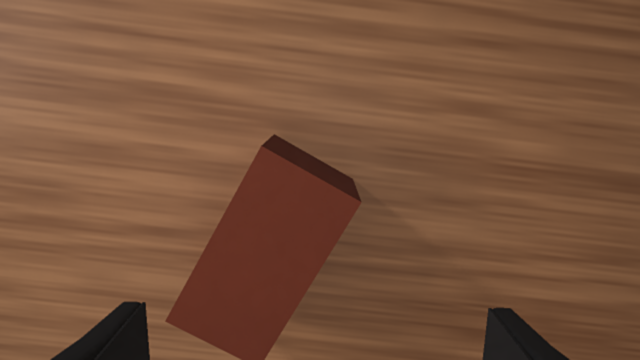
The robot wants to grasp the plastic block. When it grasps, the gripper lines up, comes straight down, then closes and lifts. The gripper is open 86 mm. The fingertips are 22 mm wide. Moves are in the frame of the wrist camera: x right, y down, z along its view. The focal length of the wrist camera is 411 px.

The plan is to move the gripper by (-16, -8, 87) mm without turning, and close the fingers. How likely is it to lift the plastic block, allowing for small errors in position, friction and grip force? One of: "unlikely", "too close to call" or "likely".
too close to call
